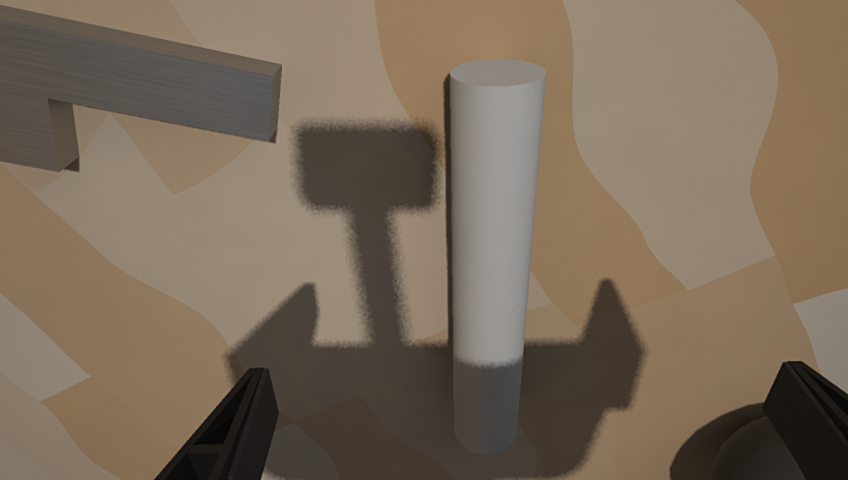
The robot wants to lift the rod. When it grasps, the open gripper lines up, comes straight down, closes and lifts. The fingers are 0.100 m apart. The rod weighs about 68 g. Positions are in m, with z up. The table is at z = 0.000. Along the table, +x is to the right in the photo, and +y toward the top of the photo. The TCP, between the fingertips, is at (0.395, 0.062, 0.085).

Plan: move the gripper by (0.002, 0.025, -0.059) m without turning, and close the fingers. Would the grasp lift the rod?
No.

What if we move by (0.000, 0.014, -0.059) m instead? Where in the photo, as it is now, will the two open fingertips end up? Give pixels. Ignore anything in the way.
(314, 191) and (676, 186)

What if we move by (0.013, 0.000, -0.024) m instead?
(350, 314) and (772, 308)

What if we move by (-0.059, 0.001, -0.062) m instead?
(121, 227) and (460, 222)

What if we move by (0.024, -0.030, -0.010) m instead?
(398, 443) and (804, 438)
